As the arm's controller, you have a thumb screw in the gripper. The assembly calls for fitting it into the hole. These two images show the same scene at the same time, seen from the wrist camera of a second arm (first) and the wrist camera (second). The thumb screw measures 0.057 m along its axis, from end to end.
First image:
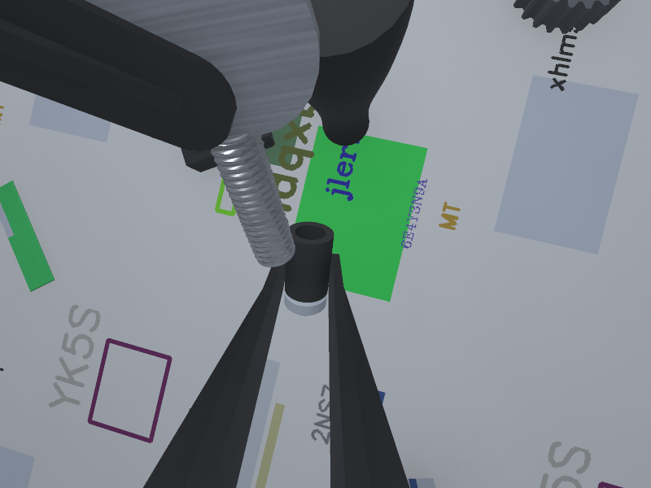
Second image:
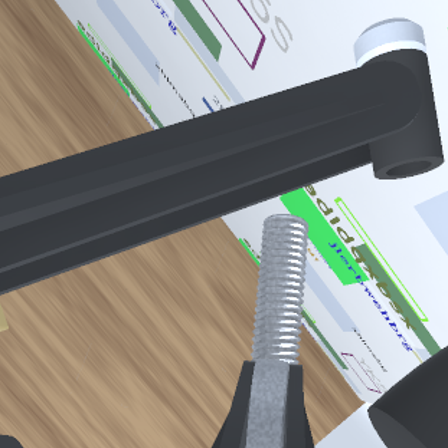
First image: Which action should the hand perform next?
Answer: Tilt the thumb screw's rear end 14° right and 13° away from the camera, pivoting on its tip. Shift the thumb screw 9 mm right and 29 mm away from the camera. Then guide it straight in.
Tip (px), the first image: [276, 253]
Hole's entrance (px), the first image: [310, 232]
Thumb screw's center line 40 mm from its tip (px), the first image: [214, 82]
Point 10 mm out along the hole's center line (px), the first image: [312, 204]
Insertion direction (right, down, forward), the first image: [-0.09, 0.86, 0.50]
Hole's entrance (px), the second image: [408, 168]
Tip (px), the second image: [286, 223]
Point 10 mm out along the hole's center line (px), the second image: [415, 212]
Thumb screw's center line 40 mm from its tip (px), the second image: [270, 409]
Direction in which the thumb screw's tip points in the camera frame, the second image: [0.07, -0.97, 0.24]
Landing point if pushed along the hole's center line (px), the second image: [279, 179]
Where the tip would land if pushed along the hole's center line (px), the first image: [275, 284]
